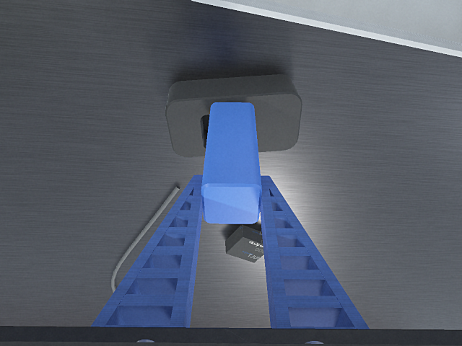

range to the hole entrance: 18.0 cm

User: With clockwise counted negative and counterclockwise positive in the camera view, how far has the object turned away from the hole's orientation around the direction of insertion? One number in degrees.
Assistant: -3°

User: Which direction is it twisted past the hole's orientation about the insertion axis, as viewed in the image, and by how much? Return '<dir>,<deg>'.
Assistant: clockwise,3
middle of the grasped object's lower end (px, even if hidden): [232, 120]
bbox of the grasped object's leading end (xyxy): [212, 102, 252, 137]
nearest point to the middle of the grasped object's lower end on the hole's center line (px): [222, 140]

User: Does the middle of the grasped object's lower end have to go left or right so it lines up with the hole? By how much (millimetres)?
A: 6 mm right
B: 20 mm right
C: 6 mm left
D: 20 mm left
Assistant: C

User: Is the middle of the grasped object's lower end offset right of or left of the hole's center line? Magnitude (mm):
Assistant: right, 6 mm

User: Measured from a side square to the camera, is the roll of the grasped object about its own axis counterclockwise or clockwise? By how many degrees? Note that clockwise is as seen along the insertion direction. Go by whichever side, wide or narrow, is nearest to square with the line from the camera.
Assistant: 0 degrees
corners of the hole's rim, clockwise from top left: [199, 115], [242, 112], [243, 147], [203, 150]

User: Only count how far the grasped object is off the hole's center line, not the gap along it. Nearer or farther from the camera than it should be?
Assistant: nearer
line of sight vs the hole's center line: 33 degrees
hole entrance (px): [222, 132]

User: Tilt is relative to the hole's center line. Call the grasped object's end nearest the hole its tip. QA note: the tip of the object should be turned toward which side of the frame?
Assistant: Left

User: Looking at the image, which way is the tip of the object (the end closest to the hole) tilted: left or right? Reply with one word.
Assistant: right
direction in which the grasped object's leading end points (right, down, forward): [0.00, -0.67, 0.74]
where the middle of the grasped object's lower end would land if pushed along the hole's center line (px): [231, 112]
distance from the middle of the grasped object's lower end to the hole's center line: 13 mm
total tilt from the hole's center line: 4 degrees
